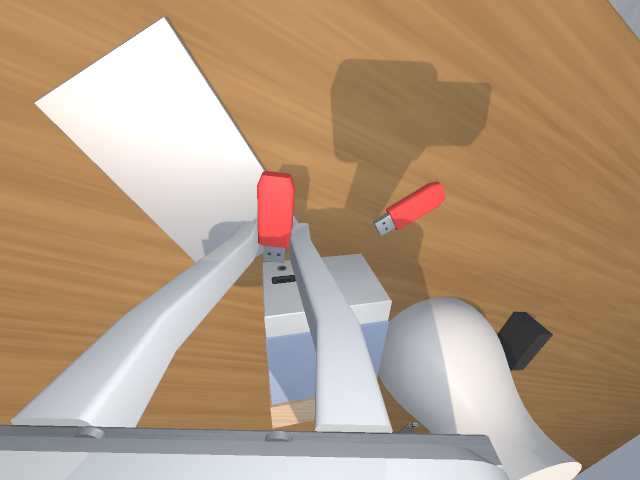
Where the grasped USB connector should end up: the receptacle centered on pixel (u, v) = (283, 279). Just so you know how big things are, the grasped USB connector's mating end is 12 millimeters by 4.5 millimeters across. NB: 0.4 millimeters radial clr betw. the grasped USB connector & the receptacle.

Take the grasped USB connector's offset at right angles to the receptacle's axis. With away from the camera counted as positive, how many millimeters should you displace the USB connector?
2.8 mm

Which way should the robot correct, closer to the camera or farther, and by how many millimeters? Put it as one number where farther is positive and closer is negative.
+2.8 mm

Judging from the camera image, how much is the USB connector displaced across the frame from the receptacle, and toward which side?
4.8 mm toward the left

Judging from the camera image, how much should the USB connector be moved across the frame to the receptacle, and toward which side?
4.8 mm toward the right

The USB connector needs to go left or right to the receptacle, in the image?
Right

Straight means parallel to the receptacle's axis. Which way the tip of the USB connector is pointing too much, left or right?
It points too much to the left.

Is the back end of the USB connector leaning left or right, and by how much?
Right, 4°

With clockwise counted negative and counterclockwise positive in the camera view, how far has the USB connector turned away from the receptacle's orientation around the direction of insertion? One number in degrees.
-12°

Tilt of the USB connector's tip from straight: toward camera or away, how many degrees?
Away, 5°

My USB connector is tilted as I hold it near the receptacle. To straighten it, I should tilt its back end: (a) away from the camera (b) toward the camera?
a

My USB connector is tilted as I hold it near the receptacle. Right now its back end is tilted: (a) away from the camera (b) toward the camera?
b
